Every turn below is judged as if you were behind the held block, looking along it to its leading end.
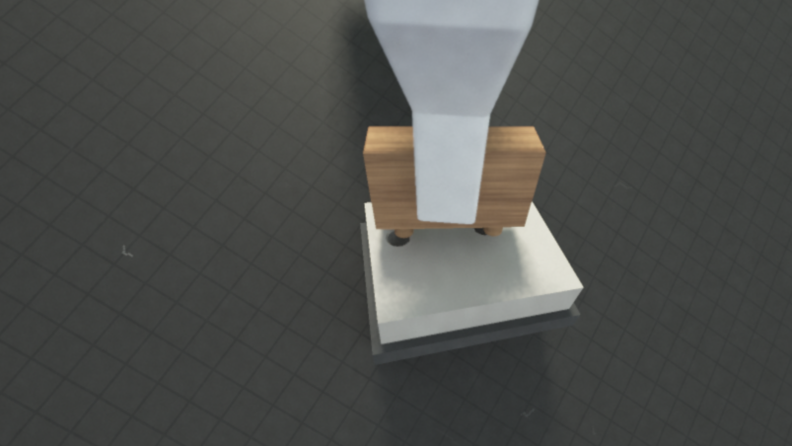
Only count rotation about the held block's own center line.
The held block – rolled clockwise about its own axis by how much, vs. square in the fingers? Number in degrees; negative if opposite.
-7

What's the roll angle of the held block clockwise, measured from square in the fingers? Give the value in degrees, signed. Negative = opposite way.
-7

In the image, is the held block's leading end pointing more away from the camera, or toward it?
away
